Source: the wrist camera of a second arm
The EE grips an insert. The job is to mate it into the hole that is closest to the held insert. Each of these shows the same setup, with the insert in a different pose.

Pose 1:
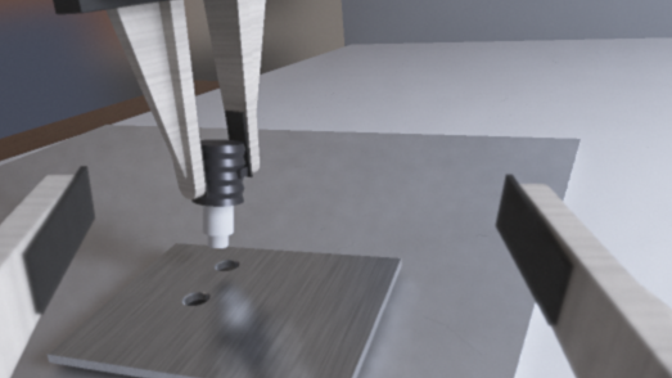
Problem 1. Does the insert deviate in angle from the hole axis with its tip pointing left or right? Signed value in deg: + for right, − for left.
-9
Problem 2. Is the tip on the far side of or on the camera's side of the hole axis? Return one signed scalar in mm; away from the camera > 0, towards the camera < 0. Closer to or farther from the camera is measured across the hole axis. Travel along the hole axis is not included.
-0.8
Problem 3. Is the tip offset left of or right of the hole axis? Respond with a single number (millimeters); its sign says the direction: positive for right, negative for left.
-2.7

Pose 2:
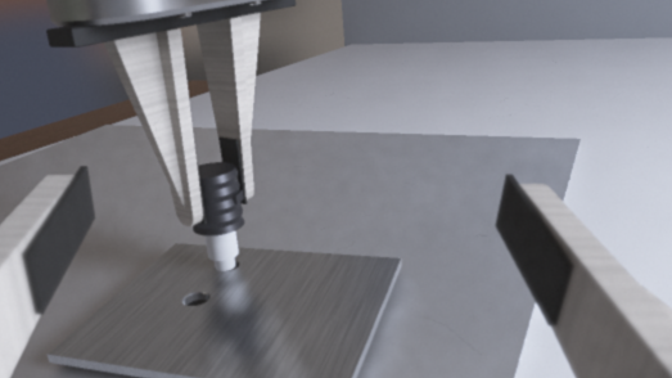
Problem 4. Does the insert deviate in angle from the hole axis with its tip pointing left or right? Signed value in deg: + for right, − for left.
0
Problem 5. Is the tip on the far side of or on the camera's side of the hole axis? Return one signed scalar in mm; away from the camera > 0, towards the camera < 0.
-1.2
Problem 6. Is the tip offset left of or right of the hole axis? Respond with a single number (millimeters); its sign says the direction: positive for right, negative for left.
-0.9

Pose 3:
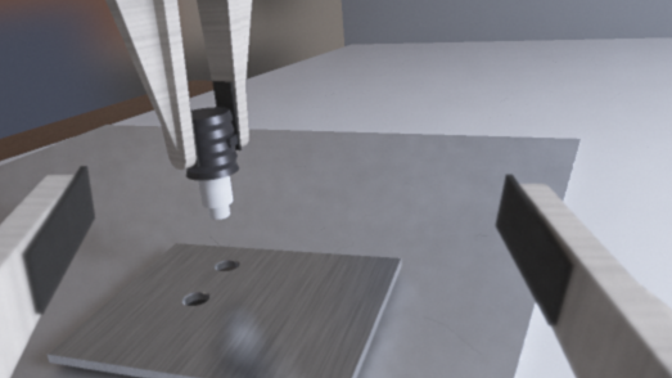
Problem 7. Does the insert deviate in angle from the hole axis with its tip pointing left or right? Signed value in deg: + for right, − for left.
0
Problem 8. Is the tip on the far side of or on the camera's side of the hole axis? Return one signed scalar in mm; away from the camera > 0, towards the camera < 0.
0.0
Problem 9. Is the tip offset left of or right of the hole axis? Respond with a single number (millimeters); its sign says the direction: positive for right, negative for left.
0.0

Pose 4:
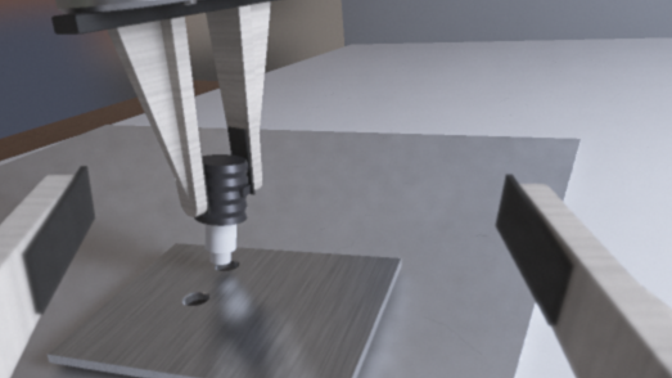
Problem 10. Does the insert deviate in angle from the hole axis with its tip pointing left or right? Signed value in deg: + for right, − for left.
-9
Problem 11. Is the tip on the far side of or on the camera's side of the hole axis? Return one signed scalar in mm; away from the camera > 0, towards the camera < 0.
-3.5
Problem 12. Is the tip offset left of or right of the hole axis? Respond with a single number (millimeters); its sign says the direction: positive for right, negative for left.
-2.6

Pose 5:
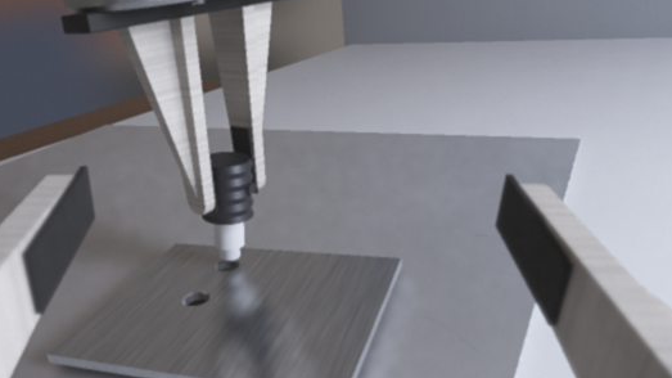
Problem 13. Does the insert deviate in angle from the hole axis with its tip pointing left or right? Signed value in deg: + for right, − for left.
-5
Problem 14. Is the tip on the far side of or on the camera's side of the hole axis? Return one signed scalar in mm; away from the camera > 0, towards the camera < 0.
0.7
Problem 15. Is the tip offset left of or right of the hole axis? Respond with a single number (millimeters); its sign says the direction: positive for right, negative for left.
1.8
